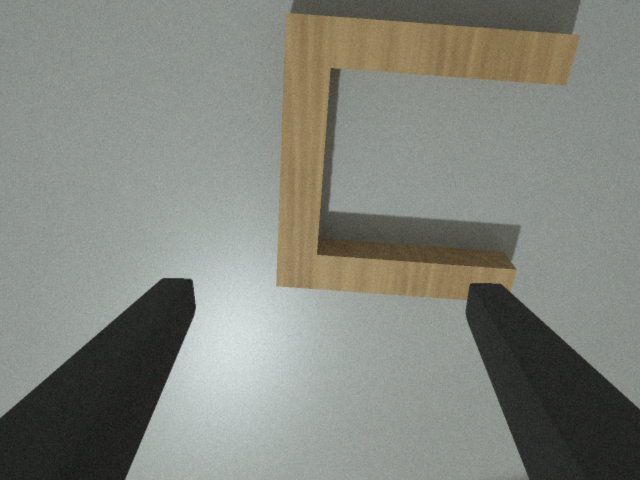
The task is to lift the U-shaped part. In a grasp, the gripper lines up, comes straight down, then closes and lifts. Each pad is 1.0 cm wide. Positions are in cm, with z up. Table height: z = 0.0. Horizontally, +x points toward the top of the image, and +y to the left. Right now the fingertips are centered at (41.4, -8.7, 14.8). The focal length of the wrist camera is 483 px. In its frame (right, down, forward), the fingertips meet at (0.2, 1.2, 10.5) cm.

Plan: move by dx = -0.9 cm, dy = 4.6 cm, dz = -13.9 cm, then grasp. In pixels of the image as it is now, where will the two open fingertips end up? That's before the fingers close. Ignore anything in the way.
(176, 161) and (297, 162)

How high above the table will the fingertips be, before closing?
0.9 cm

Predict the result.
A finger hits the U-shaped part on the way in.
